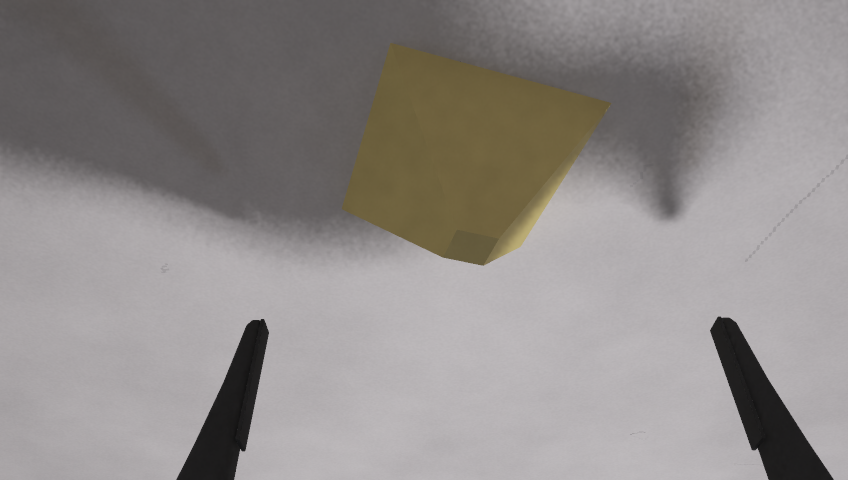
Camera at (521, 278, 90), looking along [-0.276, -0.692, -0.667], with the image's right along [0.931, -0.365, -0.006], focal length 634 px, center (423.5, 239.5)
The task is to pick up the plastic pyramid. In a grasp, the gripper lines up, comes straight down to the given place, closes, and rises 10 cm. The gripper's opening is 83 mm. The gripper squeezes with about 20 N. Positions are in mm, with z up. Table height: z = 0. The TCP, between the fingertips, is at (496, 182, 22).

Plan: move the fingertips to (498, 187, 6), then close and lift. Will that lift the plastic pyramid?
No.

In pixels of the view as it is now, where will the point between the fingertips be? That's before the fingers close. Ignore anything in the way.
(486, 241)
